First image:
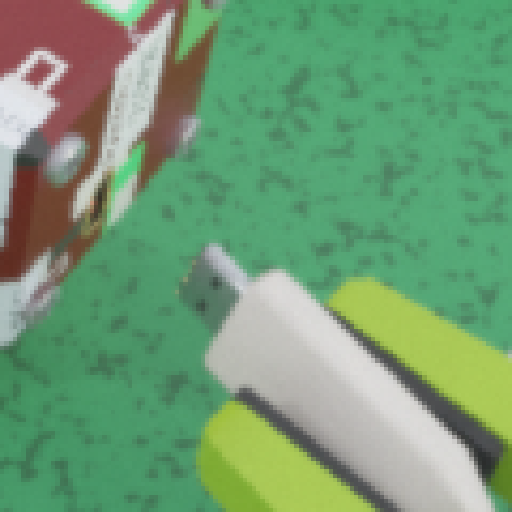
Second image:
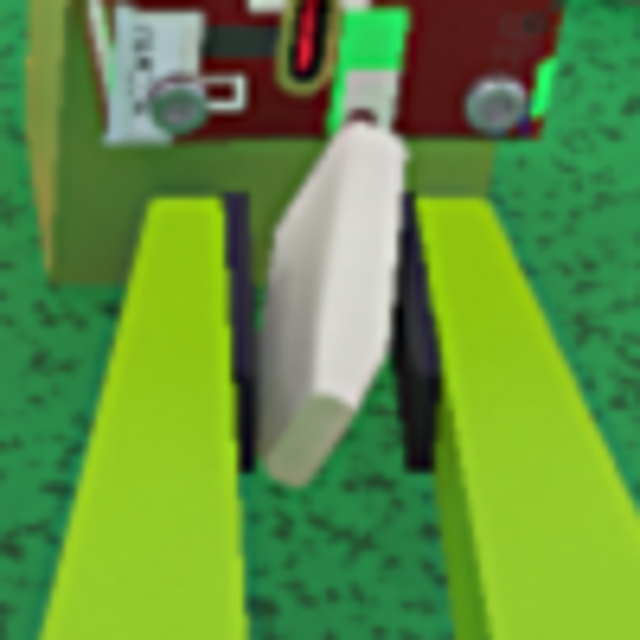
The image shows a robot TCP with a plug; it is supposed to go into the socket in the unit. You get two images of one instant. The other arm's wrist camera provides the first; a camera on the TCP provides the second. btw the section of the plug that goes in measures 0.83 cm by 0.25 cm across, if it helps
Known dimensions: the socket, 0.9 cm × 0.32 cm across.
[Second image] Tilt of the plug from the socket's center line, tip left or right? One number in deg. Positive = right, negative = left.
13
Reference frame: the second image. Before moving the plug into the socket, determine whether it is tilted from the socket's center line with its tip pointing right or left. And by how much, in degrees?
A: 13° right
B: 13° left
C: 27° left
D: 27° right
A
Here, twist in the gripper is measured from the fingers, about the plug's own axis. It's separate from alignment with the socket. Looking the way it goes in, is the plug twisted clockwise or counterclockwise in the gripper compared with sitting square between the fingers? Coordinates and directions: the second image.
It's twisted clockwise in the gripper.
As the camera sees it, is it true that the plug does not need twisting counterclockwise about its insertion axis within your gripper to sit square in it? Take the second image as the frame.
No
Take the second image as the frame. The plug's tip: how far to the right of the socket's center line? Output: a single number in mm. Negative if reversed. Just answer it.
0
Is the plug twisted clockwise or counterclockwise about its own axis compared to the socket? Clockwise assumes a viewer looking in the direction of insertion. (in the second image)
Clockwise
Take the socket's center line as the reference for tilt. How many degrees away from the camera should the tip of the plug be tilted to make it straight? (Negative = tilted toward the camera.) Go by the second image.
-6°
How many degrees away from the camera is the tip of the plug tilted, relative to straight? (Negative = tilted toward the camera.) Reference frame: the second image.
6°
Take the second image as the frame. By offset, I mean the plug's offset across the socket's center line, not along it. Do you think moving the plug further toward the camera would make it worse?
No
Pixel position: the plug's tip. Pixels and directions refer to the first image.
[194, 269]
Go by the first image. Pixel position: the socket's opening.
[98, 202]
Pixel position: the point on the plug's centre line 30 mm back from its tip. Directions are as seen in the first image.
[401, 476]
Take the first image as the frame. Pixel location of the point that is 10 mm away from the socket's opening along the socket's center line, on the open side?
[177, 253]
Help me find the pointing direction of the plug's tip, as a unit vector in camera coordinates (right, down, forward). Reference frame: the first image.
[-0.60, -0.63, 0.48]
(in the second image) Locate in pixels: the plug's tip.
[345, 146]
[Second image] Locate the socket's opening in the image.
[308, 38]
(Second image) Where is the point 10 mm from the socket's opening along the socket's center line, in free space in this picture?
[329, 101]
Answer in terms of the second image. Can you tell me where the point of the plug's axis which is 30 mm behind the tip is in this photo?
[318, 363]
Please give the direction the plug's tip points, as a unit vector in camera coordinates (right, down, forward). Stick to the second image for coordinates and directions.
[0.13, -0.56, 0.82]
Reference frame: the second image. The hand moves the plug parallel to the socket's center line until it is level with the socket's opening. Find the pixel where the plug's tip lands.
[321, 70]
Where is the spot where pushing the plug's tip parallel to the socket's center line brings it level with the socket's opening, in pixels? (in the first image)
[102, 210]
